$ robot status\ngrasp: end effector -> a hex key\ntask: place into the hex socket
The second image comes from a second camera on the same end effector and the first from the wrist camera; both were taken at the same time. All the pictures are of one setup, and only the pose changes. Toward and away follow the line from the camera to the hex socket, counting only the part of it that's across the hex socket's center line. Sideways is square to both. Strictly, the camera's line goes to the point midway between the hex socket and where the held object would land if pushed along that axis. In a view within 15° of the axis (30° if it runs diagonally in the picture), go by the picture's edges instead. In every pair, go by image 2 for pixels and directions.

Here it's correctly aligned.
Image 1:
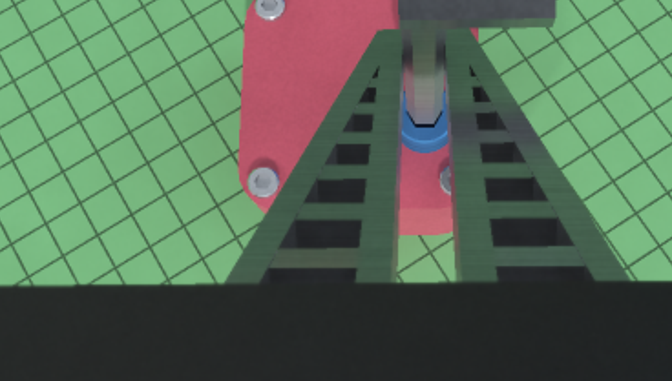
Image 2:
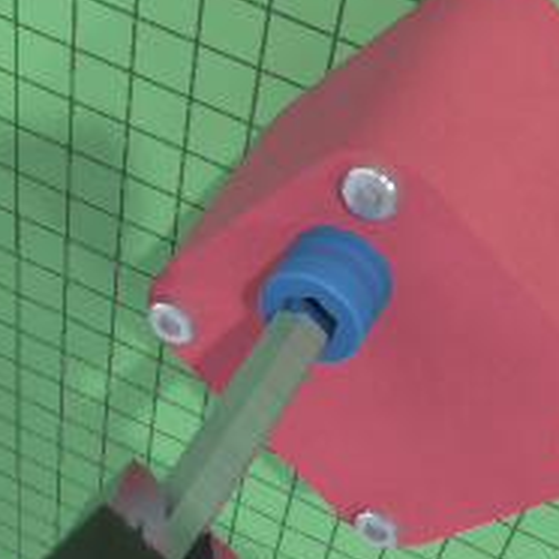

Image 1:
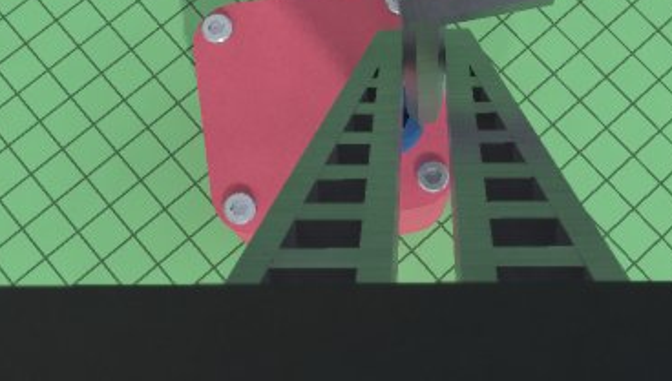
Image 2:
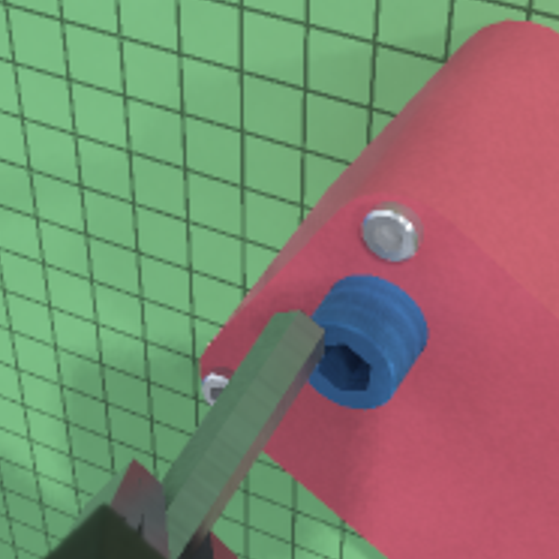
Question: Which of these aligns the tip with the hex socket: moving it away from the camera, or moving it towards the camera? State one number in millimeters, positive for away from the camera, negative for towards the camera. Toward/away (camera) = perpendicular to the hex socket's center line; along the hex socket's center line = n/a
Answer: 1

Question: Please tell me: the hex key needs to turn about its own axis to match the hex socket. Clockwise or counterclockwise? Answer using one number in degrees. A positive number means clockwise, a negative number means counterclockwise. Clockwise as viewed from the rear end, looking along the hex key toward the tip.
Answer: 1

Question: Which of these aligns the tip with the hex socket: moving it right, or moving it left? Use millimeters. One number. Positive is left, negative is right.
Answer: -6

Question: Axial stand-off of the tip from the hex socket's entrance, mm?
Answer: 0 mm

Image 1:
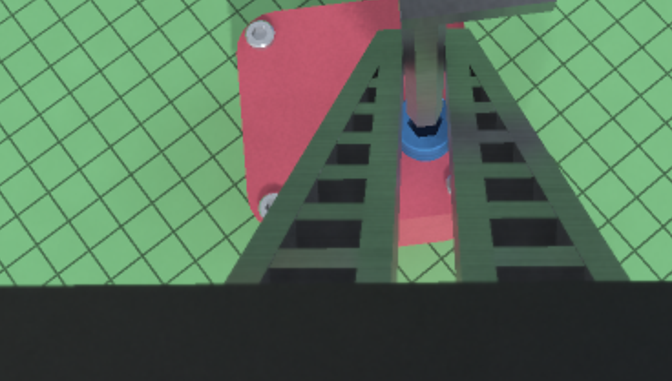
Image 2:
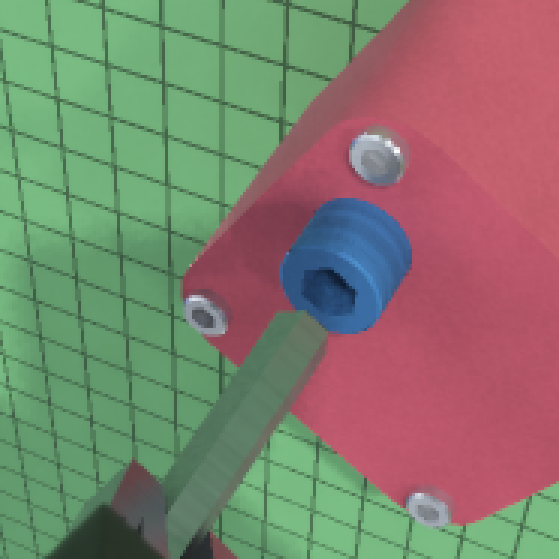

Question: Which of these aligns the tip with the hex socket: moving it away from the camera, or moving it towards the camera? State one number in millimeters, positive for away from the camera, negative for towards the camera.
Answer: 0

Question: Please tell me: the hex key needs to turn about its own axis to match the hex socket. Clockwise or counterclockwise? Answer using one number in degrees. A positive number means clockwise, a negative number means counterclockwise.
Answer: 0

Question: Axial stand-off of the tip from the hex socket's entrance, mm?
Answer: 6 mm

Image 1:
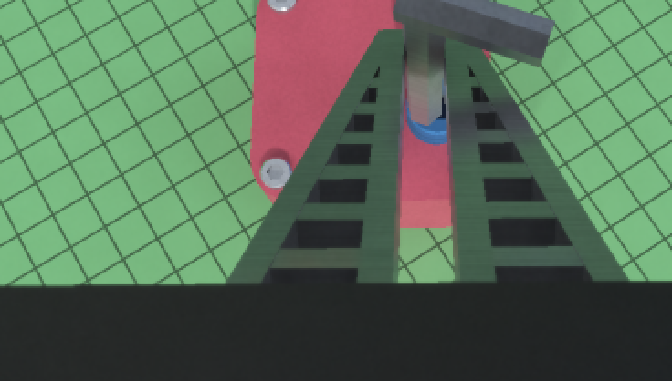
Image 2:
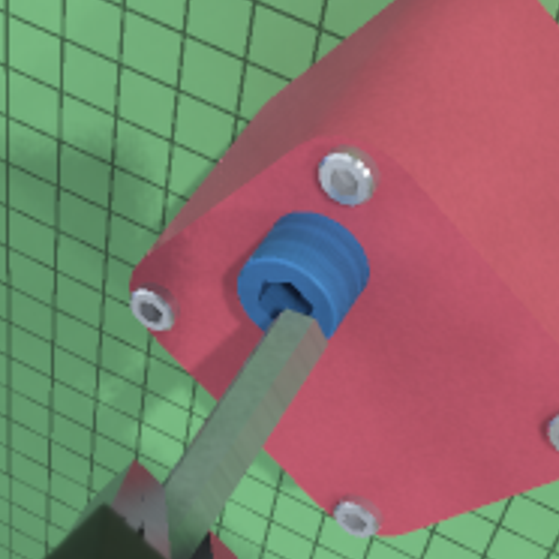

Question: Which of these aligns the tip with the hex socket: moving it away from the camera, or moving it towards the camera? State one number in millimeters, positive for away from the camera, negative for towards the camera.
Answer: 1

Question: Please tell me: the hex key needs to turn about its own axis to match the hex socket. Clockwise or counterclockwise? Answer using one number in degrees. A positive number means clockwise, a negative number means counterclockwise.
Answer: -20

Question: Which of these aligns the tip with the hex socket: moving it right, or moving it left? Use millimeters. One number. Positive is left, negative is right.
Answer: 3

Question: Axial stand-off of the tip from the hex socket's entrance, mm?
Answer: 3 mm

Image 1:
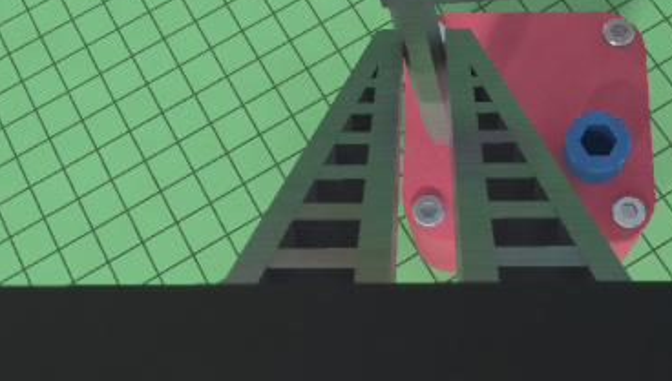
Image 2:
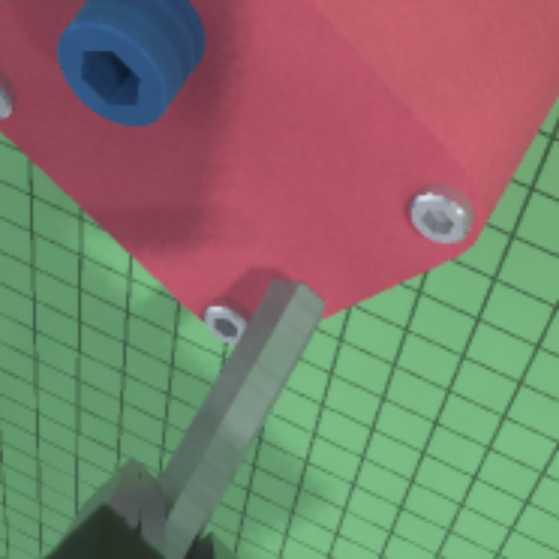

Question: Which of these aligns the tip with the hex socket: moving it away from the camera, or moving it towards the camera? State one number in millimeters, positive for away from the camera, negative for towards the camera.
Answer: -9

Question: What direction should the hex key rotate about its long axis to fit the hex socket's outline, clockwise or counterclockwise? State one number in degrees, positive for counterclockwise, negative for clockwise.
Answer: -2

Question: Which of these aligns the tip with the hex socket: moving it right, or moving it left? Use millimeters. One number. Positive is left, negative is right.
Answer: 28

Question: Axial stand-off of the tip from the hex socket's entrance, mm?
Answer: 1 mm
